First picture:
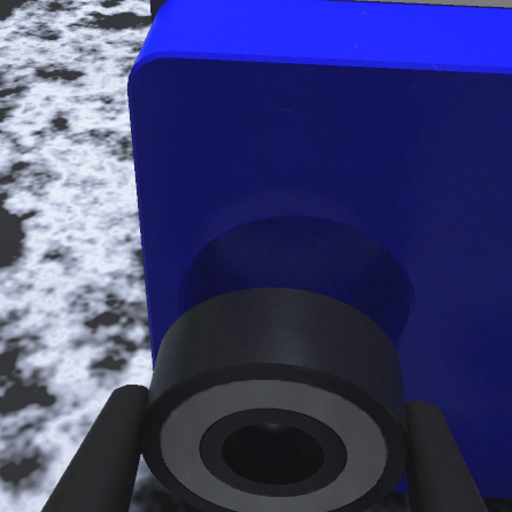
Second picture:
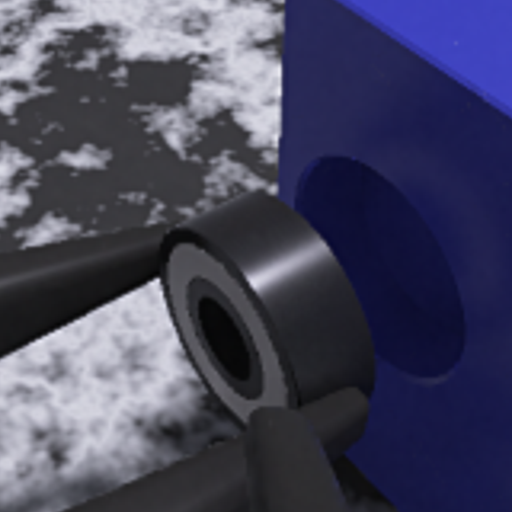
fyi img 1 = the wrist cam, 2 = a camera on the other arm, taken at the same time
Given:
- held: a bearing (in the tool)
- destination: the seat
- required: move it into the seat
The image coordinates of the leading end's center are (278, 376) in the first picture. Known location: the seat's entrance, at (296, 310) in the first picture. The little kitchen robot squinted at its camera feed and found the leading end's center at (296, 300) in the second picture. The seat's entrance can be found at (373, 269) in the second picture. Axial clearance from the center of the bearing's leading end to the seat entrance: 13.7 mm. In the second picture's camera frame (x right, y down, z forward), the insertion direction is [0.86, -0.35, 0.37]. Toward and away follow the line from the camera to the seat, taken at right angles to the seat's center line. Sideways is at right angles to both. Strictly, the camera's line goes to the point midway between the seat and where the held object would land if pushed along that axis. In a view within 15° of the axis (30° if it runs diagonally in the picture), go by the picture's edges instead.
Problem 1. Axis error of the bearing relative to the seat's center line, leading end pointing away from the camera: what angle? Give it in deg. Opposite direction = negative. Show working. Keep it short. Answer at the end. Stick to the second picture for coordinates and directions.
Leading end at (296, 300)
10 mm back along its center line: (244, 327)
If it were straight, that would be at (245, 327)
The difference has a component of 0.7 px further from the camera
At about 2.65 px/mm, that's 0.7 / 2.65 = 0.3 mm
Its rear end leans asin(0.3 / 10) = 2° that way, so its leading end points nearer to the camera
So: -2
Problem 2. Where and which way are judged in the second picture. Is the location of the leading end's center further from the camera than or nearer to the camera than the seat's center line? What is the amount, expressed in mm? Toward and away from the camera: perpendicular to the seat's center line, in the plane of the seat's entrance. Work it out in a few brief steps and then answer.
The second picture: leading end at (296, 300), seat at (373, 269)
The first picture: leading end at (278, 376), seat at (296, 310)
Let g be the gap along the axis, d the offset away from the second picture's camera, and s the offset downward in the second picture
s ≈ -1.3 mm
In the second picture it looks 13.0 mm out along the axis: 0.86 g + 0.51 d = 13.0
In the first picture it looks -2.5 mm across the axis (right is positive): -0.6 d + 0.8 s = -2.5
Solving: g = 13.7 mm, d = 2.4 mm
So: 2.4 mm further
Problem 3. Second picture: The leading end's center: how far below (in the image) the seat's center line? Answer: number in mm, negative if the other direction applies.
-1.3
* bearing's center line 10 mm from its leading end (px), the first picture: (274, 431)
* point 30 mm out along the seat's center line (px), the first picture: (291, 464)
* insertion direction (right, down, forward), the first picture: [0.05, -0.59, 0.81]
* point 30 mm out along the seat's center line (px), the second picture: (221, 349)
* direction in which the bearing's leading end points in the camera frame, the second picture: [0.87, -0.36, 0.34]
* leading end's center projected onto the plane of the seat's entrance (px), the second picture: (363, 265)
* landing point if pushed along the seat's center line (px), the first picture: (281, 314)
